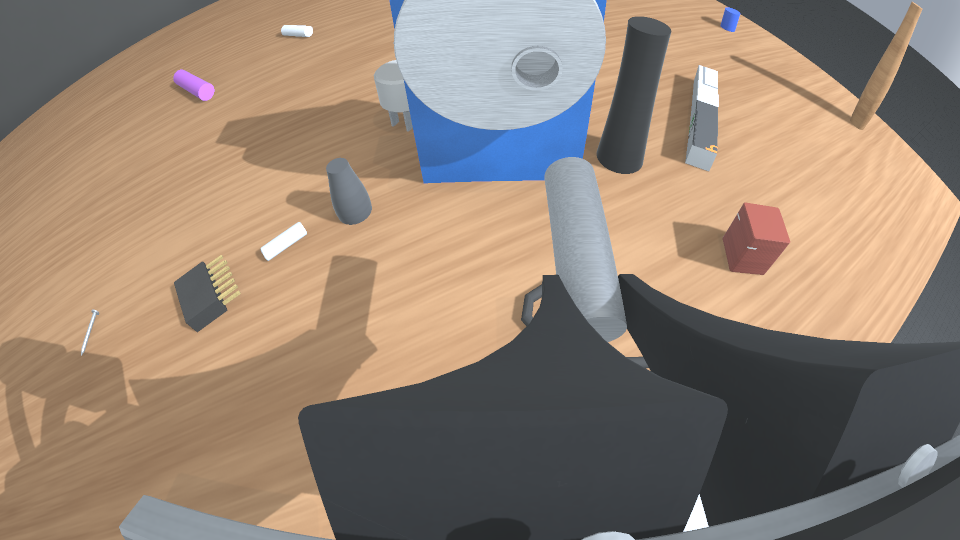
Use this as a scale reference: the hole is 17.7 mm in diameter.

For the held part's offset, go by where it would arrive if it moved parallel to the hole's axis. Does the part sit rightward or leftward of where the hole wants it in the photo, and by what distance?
Rightward, 4 mm
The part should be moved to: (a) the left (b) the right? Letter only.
a
